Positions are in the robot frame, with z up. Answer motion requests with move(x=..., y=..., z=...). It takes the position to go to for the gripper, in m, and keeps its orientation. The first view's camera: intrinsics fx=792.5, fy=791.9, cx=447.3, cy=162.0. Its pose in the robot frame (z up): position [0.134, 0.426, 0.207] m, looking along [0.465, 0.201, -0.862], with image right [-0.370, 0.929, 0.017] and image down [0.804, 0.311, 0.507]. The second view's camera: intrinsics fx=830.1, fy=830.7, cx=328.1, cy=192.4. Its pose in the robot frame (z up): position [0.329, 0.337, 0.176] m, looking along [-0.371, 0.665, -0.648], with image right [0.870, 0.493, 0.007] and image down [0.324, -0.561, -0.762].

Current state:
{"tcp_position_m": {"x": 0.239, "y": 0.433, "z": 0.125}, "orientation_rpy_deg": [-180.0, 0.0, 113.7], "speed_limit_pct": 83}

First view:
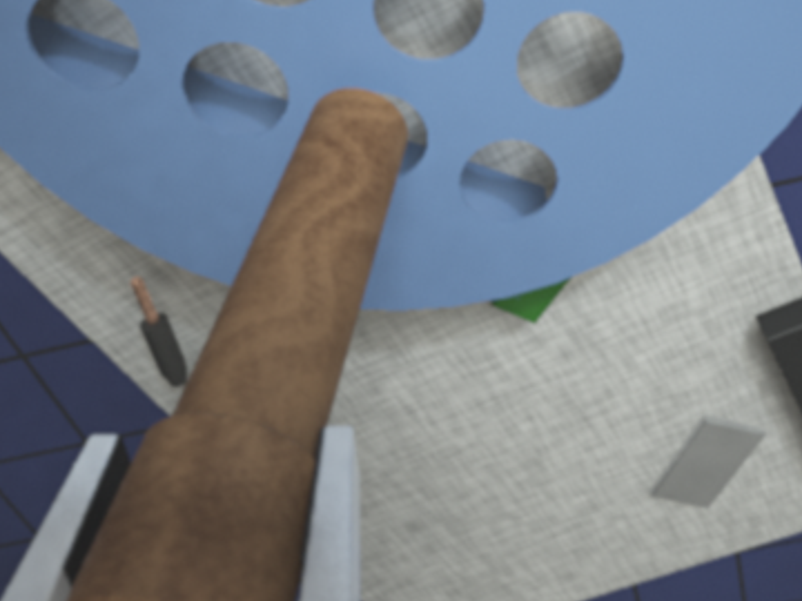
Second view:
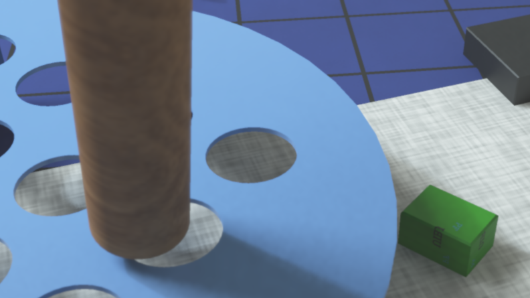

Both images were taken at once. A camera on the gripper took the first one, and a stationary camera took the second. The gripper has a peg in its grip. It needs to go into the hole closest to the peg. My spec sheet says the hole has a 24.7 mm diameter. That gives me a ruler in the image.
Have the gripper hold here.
move(x=0.239, y=0.433, z=0.125)
